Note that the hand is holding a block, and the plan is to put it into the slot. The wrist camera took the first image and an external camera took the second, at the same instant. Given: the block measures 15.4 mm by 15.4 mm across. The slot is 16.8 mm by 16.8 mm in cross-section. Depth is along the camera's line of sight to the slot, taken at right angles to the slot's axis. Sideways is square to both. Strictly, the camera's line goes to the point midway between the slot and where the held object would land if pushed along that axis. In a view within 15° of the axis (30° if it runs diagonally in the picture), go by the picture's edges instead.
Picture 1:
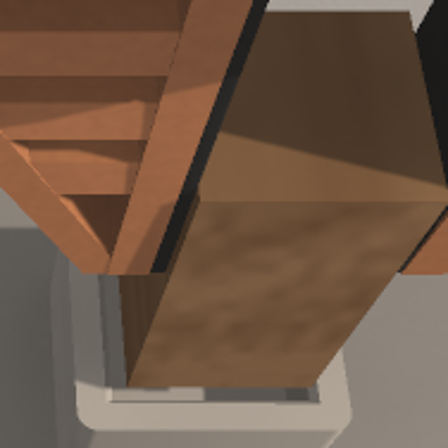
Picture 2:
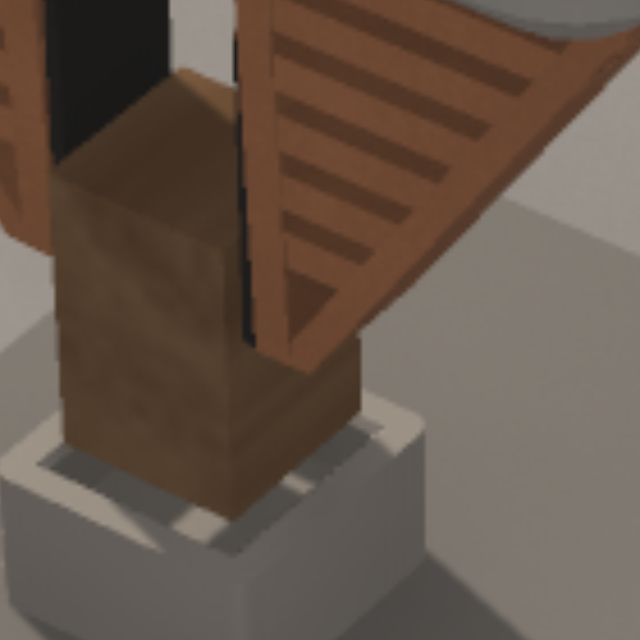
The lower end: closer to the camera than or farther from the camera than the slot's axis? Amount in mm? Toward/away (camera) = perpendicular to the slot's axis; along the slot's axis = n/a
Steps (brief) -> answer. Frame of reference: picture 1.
Picture 1: lower end at x=210, y=308, slot at x=203, y=311
Picture 2: lower end at x=212, y=427, slot at x=210, y=445
Let g be the gap along the axis, d the offset away from picture 1's camera, and s the offset to the right in picture 1
s ≈ 0.4 mm
In picture 1 it looks 0.4 mm out along the axis: 0.58 g + 0.82 d = 0.4
In picture 2 it looks 1.3 mm out along the axis: 0.78 g - 0.26 d + 0.58 s = 1.3
Solving: g = 1.2 mm, d = -0.4 mm
Answer: 0.4 mm closer

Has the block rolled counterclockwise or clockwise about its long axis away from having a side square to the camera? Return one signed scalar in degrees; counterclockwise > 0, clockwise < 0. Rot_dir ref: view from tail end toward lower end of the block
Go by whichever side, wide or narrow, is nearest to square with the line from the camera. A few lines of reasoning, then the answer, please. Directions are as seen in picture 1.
Across its lower end, its midline runs from x=120, y=308 to x=299, y=308
Square to the camera, that would run from x=127, y=274 to x=294, y=343
So it's rolled about 27° counterclockwise
Answer: 27

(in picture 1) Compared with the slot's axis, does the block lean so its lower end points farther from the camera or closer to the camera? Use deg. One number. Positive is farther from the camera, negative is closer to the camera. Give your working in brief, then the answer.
If it were straight, the block would be seen about 36° from end-on
It's seen about 35° from end-on
Its tail end leans 36 - 35 = 1° closer to the camera, so its lower end points farther from the camera
Answer: 1
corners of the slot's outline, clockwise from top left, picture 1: x=101, y=230, x=288, y=231, x=312, y=397, x=113, y=396
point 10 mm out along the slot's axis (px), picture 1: x=236, y=241
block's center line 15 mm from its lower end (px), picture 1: x=264, y=195
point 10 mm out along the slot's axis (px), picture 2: x=206, y=336
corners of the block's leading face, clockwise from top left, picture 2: x=63, y=443, x=193, y=334, x=361, y=411, x=232, y=523
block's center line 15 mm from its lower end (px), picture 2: x=206, y=261
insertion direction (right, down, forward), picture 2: [0.02, 0.71, 0.70]
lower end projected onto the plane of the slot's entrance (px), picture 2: x=213, y=440
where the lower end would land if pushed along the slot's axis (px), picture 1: x=206, y=316
